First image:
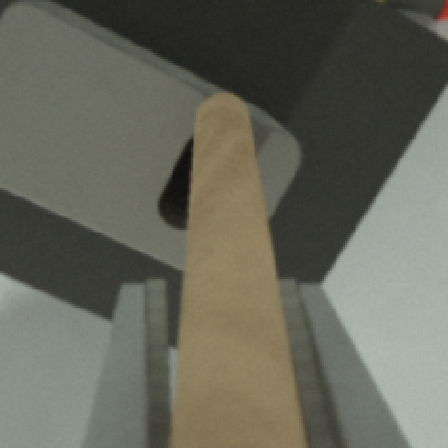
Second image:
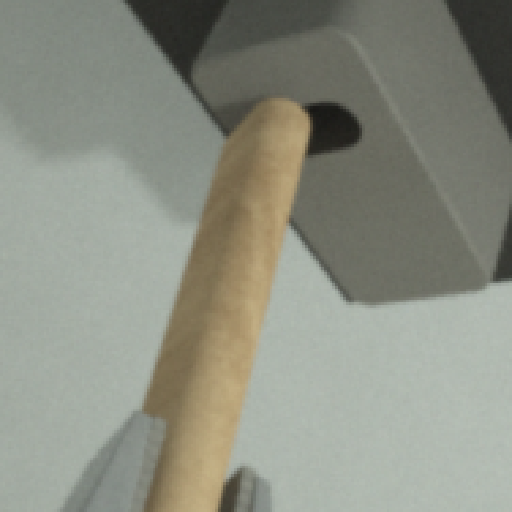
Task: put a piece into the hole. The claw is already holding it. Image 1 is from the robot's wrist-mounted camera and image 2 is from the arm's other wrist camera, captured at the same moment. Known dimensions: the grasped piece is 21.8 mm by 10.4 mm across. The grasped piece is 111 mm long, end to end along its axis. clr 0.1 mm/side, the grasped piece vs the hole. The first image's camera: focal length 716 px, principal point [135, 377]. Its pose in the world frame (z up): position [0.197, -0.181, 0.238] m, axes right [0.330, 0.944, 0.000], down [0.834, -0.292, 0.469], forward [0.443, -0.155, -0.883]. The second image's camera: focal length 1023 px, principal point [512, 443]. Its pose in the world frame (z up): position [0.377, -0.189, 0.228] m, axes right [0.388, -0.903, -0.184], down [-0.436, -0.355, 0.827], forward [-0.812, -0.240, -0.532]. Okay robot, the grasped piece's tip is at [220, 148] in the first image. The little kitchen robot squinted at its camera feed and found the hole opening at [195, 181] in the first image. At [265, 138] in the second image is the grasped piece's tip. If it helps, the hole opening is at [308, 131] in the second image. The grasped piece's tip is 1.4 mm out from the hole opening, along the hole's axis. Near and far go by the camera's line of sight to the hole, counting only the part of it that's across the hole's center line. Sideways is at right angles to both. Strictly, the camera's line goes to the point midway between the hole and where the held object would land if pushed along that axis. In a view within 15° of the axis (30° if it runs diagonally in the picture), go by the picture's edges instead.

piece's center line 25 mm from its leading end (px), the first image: [221, 188]
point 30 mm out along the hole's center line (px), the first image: [208, 219]
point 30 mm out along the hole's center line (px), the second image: [257, 248]
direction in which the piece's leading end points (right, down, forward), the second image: [0.06, -0.84, 0.55]
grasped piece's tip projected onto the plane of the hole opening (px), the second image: [268, 133]
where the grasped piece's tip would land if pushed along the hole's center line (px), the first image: [219, 147]
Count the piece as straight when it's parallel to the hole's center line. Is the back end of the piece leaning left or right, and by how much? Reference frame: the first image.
Left, 5.2°
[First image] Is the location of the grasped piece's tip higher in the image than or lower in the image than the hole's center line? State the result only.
higher
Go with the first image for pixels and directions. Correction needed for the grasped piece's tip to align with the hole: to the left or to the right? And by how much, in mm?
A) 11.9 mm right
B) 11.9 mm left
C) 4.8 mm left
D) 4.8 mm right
C
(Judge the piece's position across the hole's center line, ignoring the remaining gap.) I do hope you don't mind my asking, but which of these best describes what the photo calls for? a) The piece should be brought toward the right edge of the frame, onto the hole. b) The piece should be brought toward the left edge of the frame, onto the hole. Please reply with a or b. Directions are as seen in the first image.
b
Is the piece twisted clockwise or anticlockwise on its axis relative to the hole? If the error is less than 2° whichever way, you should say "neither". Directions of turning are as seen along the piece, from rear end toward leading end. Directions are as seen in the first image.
anticlockwise
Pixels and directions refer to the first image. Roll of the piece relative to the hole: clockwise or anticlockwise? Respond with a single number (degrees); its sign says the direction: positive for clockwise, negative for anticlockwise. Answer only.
-25.4
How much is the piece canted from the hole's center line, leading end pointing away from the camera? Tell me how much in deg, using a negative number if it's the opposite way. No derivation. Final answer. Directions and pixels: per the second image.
+3.9
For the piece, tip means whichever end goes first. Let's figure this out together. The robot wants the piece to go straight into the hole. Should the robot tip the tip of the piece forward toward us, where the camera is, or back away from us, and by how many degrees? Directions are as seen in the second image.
Forward toward us, 3.9 degrees.
